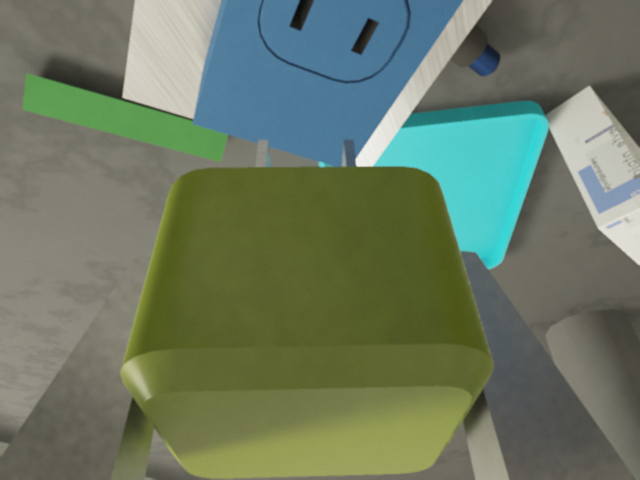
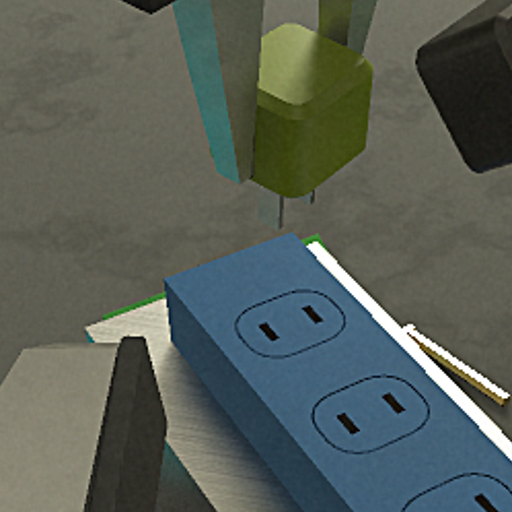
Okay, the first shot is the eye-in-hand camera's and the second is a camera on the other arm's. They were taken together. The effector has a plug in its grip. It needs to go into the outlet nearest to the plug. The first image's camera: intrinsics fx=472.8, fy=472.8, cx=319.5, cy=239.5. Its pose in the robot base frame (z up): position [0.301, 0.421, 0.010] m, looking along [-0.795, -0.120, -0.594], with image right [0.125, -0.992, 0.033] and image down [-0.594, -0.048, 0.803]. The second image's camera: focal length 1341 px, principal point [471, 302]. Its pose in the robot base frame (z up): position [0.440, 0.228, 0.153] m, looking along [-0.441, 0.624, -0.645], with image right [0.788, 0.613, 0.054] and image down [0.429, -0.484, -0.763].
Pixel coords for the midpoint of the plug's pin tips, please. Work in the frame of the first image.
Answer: [306, 155]
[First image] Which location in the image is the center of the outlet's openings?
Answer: [334, 24]
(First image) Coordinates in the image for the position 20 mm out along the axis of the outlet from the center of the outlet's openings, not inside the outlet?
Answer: [340, 91]
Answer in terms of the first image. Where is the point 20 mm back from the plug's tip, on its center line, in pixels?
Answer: [307, 254]
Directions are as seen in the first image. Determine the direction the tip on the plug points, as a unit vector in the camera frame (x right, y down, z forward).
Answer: [-0.03, -0.75, 0.66]
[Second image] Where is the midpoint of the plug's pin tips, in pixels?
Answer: [286, 211]
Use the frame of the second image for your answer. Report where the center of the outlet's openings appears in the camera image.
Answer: [290, 323]
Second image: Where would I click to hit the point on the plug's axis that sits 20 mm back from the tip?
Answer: [289, 145]
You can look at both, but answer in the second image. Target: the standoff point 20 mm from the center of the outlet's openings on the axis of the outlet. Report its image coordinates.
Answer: [288, 261]
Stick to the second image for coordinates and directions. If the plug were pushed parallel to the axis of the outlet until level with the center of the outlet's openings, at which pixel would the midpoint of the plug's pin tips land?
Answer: [290, 304]
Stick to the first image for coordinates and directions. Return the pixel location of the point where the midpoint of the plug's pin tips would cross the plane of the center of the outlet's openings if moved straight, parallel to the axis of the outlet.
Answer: [303, 47]
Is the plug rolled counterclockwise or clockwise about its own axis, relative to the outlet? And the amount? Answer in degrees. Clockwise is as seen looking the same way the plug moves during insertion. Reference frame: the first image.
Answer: Counterclockwise, 23 degrees
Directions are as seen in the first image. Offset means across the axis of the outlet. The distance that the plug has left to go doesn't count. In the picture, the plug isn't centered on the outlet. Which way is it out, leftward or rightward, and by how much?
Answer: Leftward, 6.0 mm
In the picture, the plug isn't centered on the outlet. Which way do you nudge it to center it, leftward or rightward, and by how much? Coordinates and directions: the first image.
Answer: Rightward, 6.0 mm
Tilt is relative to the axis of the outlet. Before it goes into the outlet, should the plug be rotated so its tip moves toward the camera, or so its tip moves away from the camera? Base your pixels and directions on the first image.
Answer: It should be rotated so its tip moves toward the camera.
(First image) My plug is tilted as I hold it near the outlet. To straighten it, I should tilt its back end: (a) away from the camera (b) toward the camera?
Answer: a
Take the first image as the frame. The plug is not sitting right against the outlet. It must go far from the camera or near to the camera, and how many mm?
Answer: Near to the camera, by 4.2 mm.
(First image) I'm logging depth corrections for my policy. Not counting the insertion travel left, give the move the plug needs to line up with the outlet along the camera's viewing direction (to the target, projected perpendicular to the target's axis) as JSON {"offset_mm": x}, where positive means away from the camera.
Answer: {"offset_mm": -4.2}
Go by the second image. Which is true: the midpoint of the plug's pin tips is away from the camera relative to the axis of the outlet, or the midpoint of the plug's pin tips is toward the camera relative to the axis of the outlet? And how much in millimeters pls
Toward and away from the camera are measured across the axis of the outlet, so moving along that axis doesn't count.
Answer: Away, 7.3 mm
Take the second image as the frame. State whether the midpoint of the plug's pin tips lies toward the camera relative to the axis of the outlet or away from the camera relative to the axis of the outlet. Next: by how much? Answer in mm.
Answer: Away, 7.3 mm
